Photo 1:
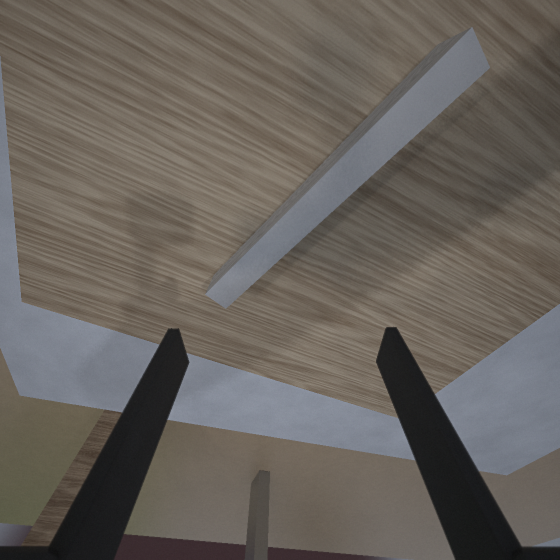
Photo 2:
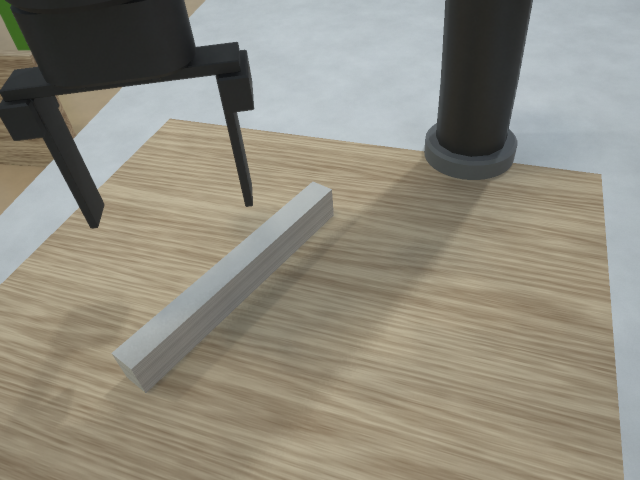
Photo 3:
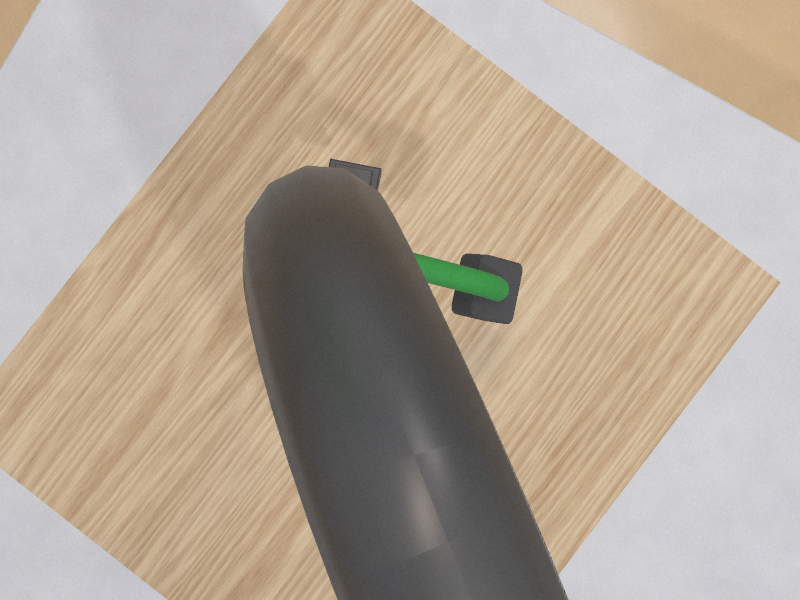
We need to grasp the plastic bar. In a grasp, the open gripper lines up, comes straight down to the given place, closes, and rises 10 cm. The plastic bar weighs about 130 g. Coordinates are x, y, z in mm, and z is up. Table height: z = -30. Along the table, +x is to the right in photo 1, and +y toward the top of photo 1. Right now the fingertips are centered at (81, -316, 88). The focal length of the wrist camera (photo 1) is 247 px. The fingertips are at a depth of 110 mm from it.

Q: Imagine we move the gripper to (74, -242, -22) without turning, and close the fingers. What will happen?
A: A finger hits the plastic bar on the way in.

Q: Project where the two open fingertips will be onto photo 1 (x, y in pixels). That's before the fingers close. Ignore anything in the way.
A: (206, 140) and (336, 138)

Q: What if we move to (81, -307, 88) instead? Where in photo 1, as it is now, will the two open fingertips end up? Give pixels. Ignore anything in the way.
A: (181, 329) and (384, 327)

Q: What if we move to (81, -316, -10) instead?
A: (226, 249) and (336, 248)

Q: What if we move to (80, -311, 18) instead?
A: (215, 260) and (342, 259)

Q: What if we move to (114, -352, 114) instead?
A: (257, 446) and (456, 446)

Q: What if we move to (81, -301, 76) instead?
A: (187, 300) and (377, 299)

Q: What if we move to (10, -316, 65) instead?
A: (63, 310) and (226, 309)

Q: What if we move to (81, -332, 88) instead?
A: (192, 368) and (372, 367)

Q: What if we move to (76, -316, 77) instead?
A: (182, 326) and (360, 325)
